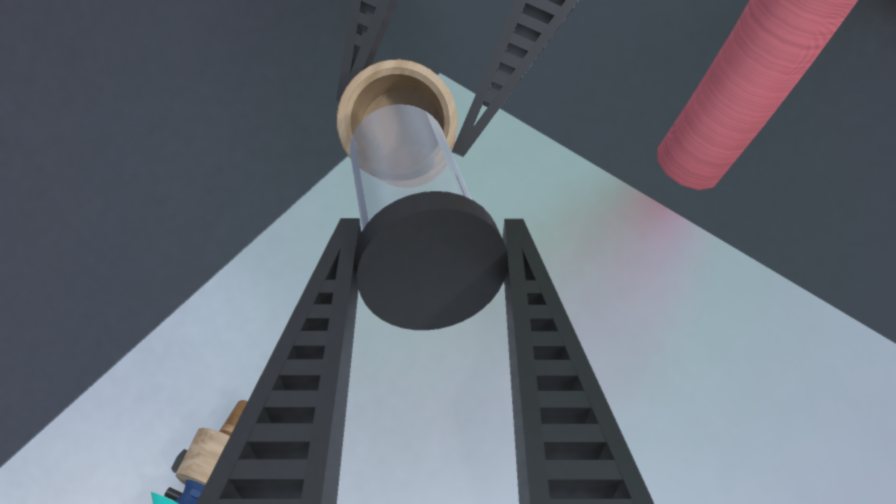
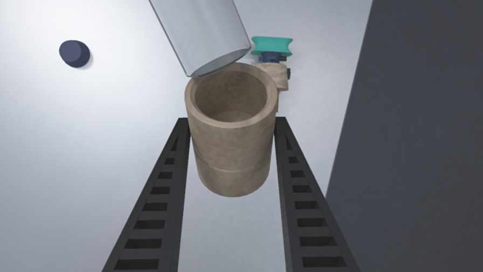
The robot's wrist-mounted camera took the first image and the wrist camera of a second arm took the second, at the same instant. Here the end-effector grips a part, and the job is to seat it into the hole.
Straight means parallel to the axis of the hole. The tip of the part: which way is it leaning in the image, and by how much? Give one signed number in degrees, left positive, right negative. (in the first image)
11°
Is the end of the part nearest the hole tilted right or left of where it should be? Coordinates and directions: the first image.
left
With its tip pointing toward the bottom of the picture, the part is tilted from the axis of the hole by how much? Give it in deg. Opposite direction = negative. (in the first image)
-32
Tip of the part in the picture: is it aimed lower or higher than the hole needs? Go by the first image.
higher
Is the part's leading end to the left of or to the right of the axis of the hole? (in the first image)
Right
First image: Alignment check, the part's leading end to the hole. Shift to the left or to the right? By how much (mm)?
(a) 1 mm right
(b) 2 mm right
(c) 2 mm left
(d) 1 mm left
d
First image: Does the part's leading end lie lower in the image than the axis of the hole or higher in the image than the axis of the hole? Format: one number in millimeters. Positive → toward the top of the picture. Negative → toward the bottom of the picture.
-9
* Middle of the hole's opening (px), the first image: (397, 120)
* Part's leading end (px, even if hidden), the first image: (397, 148)
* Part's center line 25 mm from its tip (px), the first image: (410, 192)
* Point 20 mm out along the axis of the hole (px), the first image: (391, 109)
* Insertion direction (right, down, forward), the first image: [-0.01, -0.06, 1.00]
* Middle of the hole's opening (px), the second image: (231, 91)
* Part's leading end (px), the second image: (219, 62)
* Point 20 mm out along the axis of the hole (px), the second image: (229, 49)
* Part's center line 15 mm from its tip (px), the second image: (202, 25)
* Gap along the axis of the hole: 8 mm
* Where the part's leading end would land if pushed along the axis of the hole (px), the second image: (220, 77)
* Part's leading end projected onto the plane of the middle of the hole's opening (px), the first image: (399, 150)
